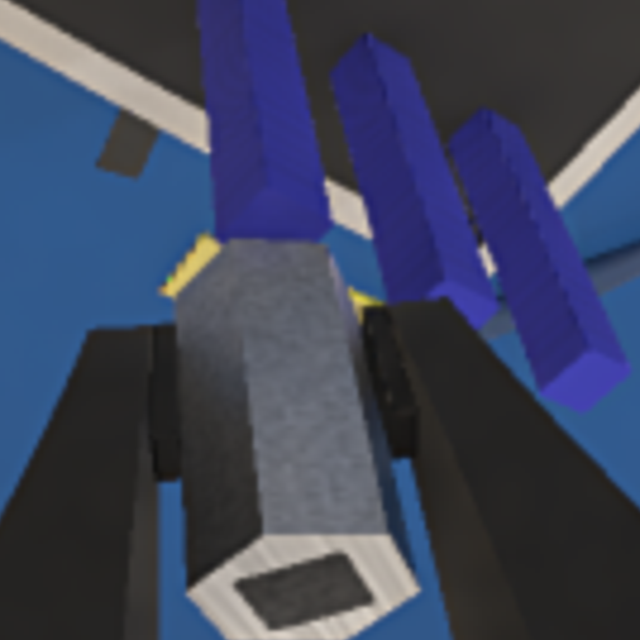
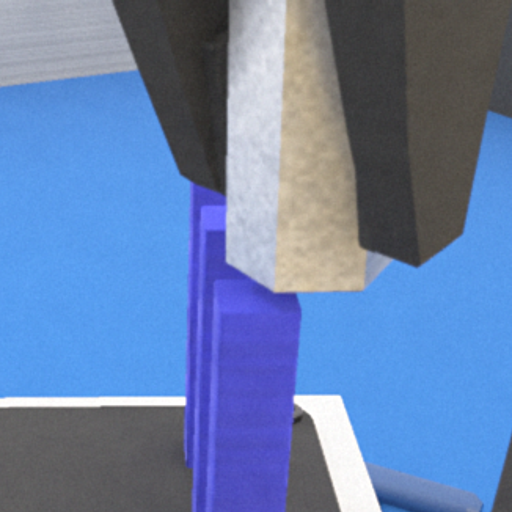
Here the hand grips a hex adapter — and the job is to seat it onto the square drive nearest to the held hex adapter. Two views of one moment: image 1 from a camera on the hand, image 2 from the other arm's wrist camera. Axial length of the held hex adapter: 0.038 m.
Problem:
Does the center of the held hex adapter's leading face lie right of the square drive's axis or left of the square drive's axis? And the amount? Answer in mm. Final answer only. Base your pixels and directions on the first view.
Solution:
left, 2.0 mm

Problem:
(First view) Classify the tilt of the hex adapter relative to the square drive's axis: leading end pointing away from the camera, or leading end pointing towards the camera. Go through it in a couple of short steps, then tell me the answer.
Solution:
Leading end at (265, 299)
30 mm back along its center line: (295, 517)
If it were straight, that would be at (292, 522)
The difference has a component of 5.0 px towards the camera
At about 6.0 px/mm, that's 5.0 / 6.0 = 0.8 mm
Its back end leans asin(0.8 / 30) = 2° that way, so its leading end points away from the camera
Answer: away

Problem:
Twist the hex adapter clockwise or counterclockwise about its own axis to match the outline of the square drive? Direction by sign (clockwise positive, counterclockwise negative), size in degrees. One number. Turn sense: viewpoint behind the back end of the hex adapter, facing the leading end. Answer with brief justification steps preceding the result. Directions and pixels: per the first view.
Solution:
Across its leading end, its midline runs from (192, 324) to (340, 273)
Matched to the square drive, that would run from (219, 347) to (314, 248)
So it's rolled about 32° clockwise
Answer: -32

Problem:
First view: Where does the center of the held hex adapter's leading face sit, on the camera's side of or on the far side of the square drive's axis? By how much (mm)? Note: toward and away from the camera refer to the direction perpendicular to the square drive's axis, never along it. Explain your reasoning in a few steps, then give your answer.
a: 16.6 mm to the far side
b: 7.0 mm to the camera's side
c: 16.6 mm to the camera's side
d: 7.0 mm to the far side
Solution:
The first view: leading end at (265, 299), square drive at (275, 233)
The second view: leading end at (309, 262), square drive at (257, 295)
Let g be the gap along the axis, d the offset away from the first view's camera, and s the offset to the right in the first view
s ≈ -2.0 mm
In the first view it looks 7.2 mm out along the axis: 0.66 g + 0.76 d + 0.01 s = 7.2
In the second view it looks 4.3 mm out along the axis: 0.91 g + 0.32 d + 0.27 s = 4.3
Solving: g = 2.8 mm, d = 7.0 mm
Answer: d
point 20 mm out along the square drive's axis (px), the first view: (294, 368)
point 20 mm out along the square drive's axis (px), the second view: (267, 128)
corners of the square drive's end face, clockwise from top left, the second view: (214, 279), (291, 279), (302, 312), (220, 313)
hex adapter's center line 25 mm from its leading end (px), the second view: (322, 48)
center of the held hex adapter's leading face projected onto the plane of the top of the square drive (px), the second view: (307, 283)
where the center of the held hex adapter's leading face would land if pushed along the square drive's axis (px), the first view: (263, 282)

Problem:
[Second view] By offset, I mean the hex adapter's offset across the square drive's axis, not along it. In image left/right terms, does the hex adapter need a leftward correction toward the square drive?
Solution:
Yes
